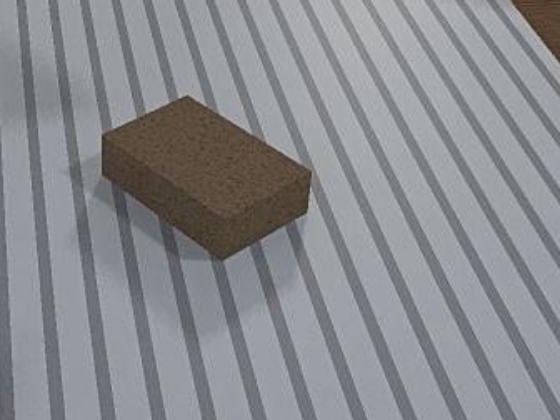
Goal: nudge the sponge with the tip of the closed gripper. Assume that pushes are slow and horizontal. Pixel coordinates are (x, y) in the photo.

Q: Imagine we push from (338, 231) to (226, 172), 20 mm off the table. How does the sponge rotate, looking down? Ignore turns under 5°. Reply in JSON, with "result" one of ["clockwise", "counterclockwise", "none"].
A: {"result": "none"}
